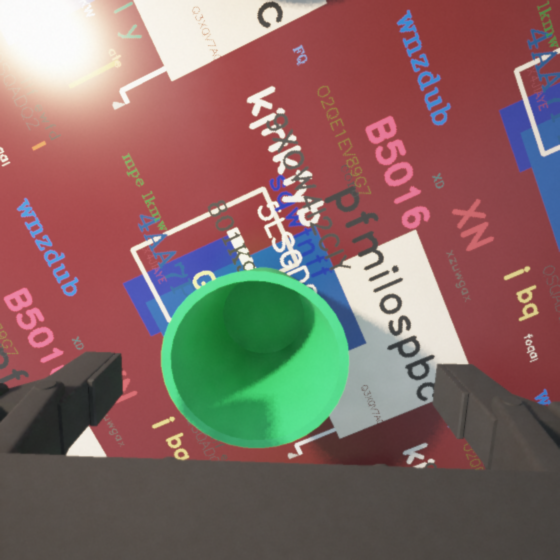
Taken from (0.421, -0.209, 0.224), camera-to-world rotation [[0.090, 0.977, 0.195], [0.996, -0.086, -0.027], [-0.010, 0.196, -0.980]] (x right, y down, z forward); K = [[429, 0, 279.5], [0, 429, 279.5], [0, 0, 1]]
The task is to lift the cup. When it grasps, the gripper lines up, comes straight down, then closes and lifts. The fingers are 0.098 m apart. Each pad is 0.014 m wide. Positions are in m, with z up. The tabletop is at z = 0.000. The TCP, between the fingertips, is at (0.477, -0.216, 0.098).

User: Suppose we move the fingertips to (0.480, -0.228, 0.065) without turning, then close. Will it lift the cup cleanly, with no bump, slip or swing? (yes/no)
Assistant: yes

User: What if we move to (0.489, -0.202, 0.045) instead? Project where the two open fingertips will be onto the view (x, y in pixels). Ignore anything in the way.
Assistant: (203, 345) and (426, 353)

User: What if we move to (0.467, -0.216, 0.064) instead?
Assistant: (150, 313) and (403, 321)

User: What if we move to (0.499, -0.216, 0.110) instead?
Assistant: (120, 456) and (448, 467)

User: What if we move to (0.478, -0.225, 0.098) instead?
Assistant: (94, 376) and (405, 387)

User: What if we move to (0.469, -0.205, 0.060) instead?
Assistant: (181, 311) and (427, 319)

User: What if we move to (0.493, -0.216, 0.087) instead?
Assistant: (142, 402) and (423, 411)

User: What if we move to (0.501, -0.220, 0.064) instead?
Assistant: (155, 394) and (397, 402)

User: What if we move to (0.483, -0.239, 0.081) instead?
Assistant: (80, 372) and (353, 381)
